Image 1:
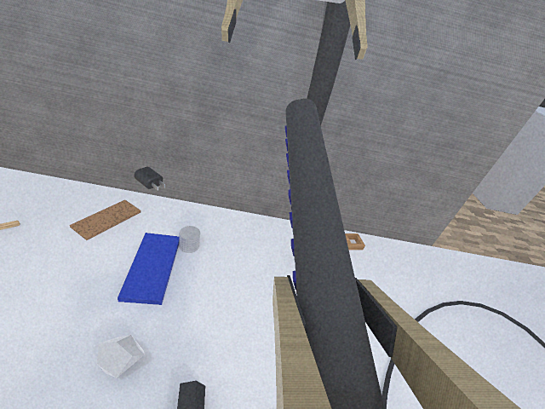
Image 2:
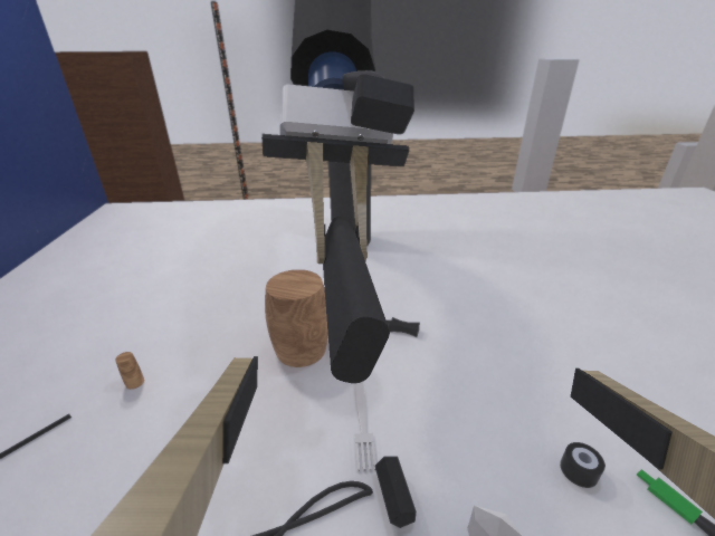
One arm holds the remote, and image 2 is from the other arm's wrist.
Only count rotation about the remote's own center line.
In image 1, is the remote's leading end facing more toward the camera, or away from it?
away
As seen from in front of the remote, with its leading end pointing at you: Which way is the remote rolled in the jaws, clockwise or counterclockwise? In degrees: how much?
clockwise, 17°
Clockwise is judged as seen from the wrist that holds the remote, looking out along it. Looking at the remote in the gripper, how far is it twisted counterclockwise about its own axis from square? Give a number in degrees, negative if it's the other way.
17
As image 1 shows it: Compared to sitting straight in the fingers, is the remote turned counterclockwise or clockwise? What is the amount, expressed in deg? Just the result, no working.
counterclockwise, 17°
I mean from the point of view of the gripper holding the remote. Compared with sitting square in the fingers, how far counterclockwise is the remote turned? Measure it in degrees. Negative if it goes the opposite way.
17
